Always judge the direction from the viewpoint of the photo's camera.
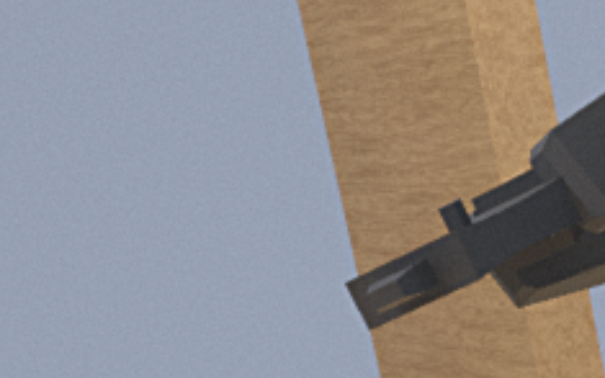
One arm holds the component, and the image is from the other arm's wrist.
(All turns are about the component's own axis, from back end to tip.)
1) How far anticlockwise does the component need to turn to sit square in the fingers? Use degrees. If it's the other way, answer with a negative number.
17
